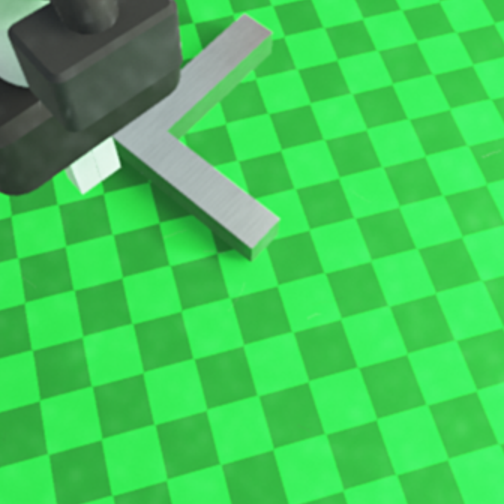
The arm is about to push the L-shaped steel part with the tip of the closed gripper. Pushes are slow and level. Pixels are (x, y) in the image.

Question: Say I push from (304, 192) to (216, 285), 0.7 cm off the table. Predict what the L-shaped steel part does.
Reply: It slides, and turns clockwise by about 25° (seen from above).
